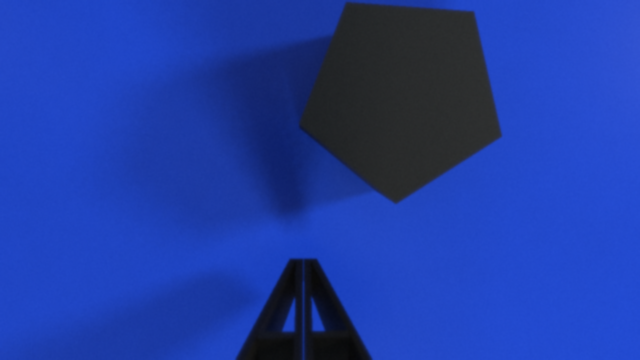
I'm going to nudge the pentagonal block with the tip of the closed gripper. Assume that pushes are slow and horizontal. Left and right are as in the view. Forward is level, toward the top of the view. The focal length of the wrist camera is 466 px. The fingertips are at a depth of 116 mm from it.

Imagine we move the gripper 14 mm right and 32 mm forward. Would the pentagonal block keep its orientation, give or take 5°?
Yes

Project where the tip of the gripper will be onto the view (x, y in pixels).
[361, 144]
